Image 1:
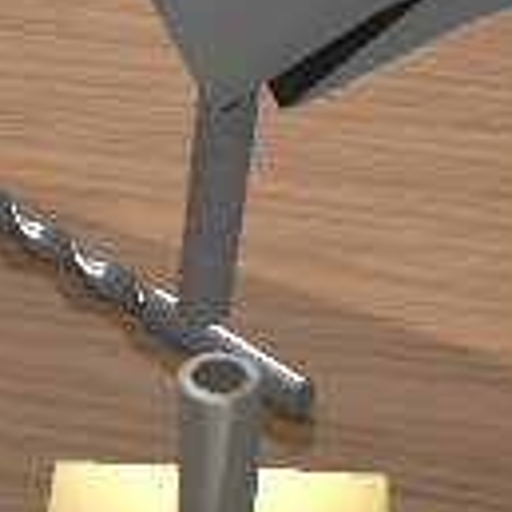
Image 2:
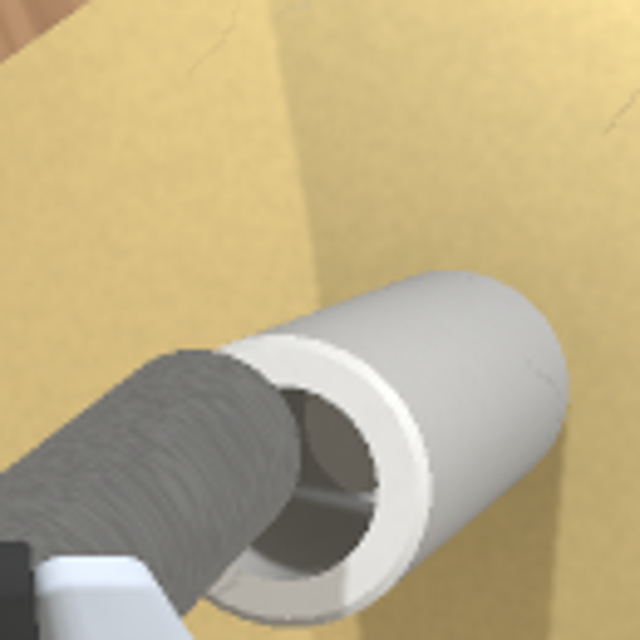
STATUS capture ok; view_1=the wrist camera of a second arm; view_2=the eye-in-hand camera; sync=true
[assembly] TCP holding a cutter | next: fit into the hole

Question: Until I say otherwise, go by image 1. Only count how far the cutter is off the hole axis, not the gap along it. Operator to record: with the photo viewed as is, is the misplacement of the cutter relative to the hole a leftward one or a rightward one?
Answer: Leftward

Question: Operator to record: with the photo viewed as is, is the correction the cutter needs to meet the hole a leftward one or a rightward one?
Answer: Rightward

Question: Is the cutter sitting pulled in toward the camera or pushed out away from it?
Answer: Pushed out away from the camera, 1 mm.

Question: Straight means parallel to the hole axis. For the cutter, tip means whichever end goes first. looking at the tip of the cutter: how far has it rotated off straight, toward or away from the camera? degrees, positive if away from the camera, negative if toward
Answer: +4°

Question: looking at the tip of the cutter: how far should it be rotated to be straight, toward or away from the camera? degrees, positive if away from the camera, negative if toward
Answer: -4°

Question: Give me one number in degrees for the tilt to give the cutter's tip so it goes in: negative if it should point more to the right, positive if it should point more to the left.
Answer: -5°

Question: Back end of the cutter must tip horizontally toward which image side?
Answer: Left

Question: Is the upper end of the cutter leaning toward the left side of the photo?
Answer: No
